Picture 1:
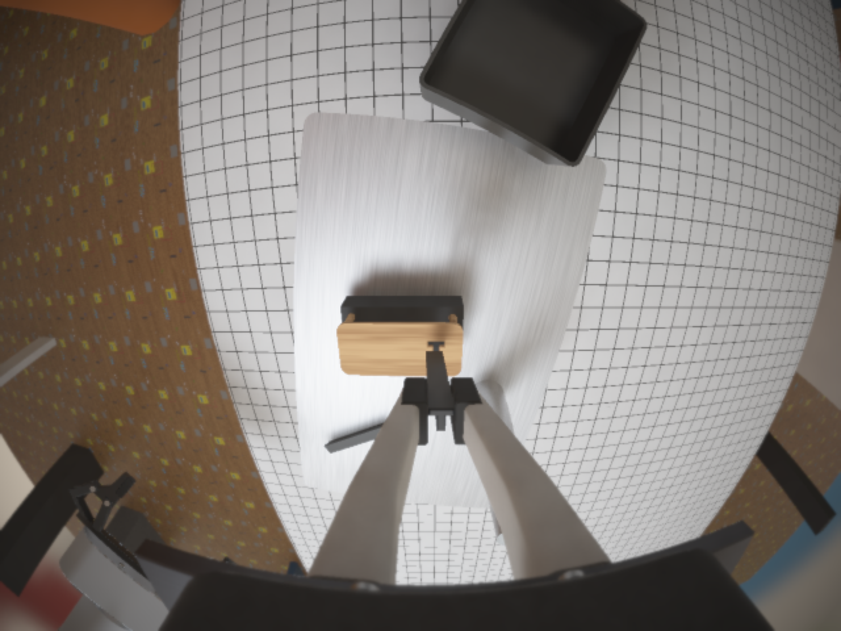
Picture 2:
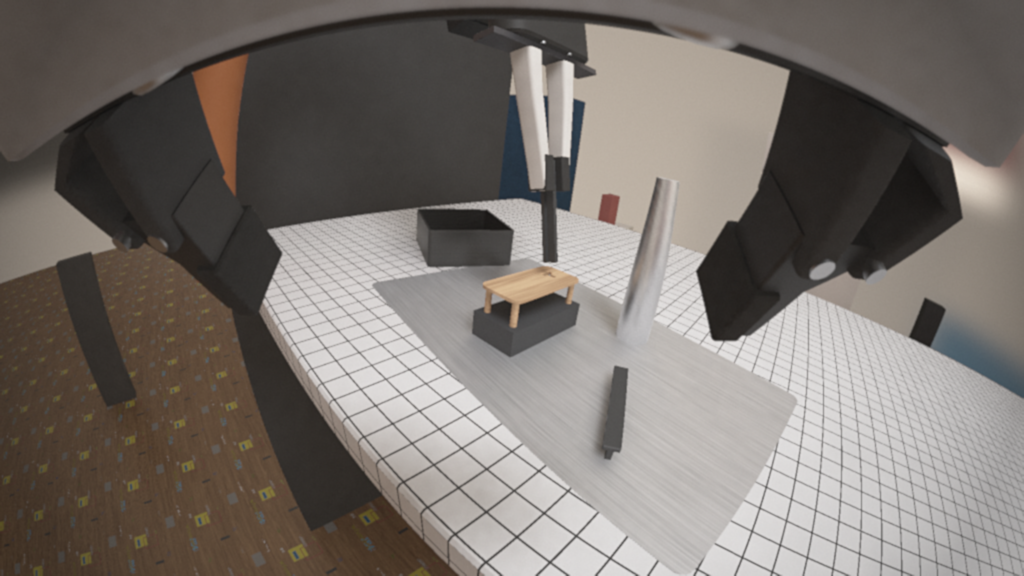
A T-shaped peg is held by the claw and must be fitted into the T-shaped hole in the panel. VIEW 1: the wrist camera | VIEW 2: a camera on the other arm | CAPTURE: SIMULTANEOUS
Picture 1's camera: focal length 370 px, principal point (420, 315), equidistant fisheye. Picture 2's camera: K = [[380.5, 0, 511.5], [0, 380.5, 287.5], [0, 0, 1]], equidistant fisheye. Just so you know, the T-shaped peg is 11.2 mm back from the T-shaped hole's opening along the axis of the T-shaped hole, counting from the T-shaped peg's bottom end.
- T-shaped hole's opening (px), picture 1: (436, 349)
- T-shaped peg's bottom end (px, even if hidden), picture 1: (434, 358)
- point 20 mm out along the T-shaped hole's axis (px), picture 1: (436, 366)
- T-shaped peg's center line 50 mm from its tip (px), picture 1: (437, 389)
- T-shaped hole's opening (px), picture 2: (550, 274)
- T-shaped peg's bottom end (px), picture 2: (551, 262)
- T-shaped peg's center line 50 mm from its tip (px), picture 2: (549, 200)
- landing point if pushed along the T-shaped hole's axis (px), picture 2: (549, 275)
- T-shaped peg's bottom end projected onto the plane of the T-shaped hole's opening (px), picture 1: (433, 349)

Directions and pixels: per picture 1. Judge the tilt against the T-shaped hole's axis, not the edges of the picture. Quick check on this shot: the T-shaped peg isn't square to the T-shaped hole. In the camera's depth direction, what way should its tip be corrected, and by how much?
Toward the camera, 13°

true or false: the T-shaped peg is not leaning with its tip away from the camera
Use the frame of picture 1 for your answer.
false

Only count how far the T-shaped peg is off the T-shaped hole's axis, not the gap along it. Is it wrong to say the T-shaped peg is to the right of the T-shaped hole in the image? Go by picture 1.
Yes

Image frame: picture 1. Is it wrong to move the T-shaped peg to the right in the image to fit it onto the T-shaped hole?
No

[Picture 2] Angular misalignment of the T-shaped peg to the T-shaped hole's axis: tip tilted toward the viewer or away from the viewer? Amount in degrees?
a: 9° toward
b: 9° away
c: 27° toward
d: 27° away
a

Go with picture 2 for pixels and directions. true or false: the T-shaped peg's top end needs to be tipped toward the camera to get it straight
true
